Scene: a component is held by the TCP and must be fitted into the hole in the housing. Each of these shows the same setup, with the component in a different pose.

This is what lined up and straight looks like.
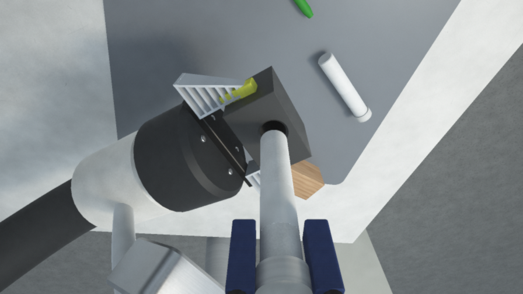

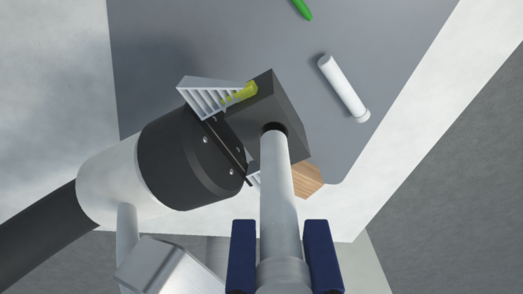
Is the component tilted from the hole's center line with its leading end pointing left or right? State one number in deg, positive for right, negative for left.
0
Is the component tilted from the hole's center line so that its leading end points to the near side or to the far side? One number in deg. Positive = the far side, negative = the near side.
0

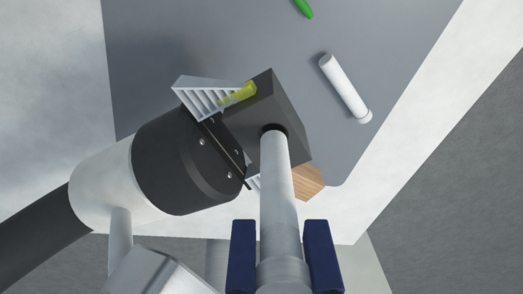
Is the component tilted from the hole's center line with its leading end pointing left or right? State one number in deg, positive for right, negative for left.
0
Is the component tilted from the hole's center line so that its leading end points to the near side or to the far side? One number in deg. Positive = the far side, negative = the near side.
0

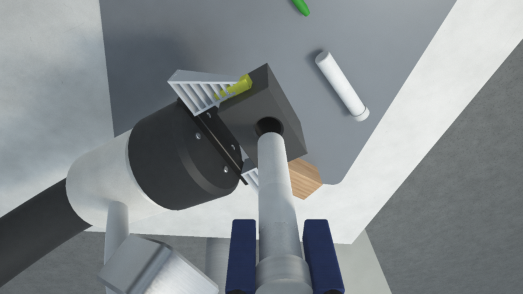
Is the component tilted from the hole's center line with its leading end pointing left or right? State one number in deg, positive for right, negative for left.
-1
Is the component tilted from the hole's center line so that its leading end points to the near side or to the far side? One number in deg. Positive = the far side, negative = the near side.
1

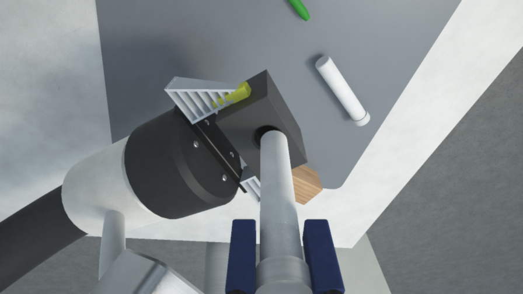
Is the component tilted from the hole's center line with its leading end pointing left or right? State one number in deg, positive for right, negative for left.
0
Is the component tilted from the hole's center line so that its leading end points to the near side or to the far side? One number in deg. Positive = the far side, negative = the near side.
0

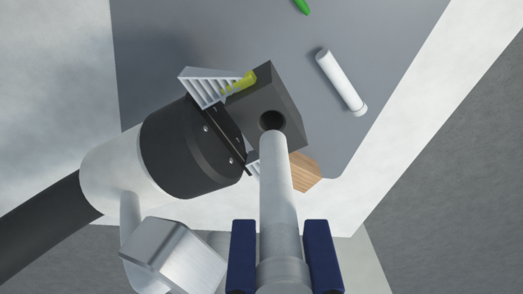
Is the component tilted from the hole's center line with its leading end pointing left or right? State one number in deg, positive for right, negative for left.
0
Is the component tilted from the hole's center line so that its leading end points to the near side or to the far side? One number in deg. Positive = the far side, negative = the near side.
0
